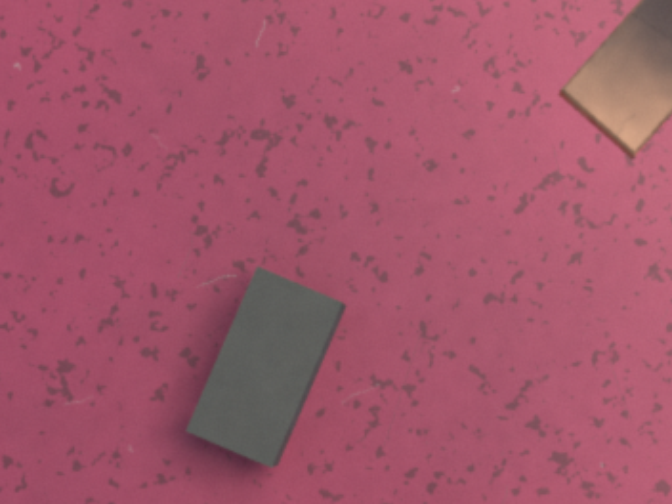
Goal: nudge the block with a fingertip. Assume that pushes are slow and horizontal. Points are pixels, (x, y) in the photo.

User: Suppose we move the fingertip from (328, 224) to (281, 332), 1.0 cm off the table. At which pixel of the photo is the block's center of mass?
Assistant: (267, 367)

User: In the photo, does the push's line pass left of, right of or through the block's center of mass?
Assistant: Through it

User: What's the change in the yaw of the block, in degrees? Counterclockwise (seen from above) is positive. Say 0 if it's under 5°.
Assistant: 0
